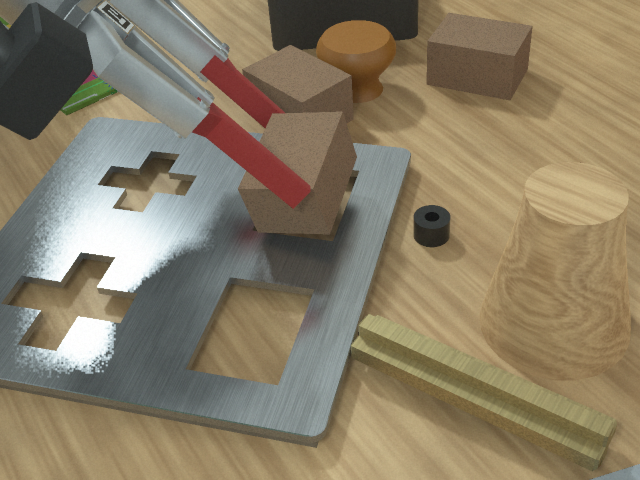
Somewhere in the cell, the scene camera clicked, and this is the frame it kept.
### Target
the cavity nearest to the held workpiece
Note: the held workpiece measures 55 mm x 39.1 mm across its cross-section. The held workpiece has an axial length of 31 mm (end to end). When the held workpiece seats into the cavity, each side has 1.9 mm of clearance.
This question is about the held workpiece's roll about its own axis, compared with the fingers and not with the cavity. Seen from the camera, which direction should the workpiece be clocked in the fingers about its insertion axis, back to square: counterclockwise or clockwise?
counterclockwise

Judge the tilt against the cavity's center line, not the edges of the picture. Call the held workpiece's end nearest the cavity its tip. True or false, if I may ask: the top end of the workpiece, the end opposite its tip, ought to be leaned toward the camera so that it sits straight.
False

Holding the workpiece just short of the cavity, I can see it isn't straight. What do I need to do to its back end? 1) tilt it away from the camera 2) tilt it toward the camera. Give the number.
1

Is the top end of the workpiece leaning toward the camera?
Yes

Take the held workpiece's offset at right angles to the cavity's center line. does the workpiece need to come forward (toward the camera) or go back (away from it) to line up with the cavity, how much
back, 8.5 mm

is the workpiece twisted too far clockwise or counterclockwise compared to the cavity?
clockwise

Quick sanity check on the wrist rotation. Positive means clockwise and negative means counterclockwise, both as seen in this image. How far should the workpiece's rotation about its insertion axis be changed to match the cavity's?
-2°

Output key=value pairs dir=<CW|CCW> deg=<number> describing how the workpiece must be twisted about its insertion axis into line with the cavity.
dir=CCW deg=2

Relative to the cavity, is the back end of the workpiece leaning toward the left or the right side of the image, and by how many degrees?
Toward the left side, 12 degrees

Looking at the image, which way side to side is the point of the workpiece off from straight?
Right
